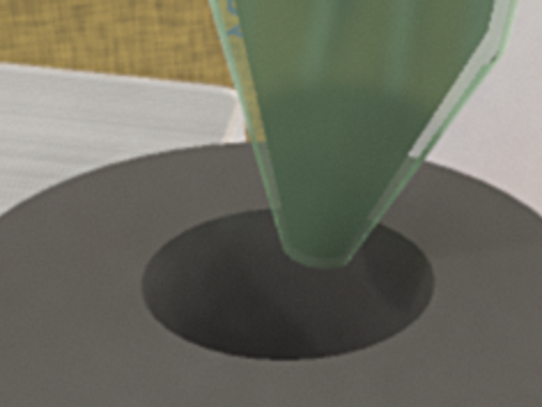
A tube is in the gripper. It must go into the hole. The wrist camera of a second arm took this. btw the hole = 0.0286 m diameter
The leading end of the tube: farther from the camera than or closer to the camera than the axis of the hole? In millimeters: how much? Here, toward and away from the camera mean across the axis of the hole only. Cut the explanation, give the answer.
farther, 3.3 mm
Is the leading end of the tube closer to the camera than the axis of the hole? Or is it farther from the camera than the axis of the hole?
farther
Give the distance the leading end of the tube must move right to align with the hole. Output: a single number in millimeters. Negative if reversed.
-2.8
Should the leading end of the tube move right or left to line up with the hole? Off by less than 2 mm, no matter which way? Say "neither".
left
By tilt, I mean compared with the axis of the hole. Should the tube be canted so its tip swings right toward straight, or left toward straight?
Right
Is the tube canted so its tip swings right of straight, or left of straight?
Left
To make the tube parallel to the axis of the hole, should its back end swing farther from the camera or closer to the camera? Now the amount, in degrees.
0°
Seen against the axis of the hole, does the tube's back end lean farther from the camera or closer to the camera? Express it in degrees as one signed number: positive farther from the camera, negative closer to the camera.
0
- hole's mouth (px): [289, 277]
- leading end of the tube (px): [316, 250]
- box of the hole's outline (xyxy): [141, 208, 434, 360]
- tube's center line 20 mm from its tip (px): [350, 52]
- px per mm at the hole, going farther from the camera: 5.3
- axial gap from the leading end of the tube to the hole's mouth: 1.0 mm
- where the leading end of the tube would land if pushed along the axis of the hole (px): [317, 259]
